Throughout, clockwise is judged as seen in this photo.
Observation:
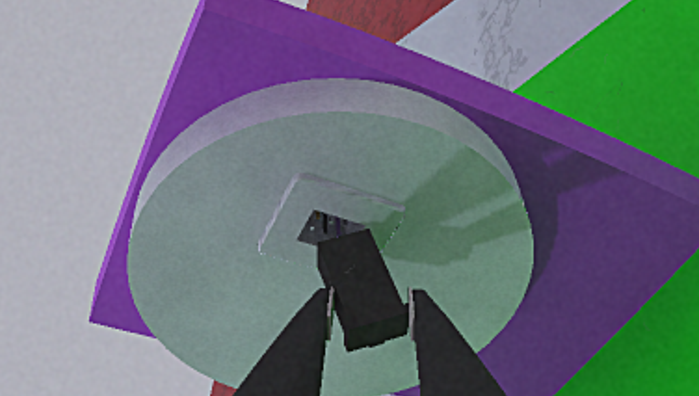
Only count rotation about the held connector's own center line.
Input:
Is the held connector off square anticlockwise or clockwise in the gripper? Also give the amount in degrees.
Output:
3° clockwise
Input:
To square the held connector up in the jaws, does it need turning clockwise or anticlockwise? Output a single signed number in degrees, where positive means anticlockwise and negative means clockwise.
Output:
3
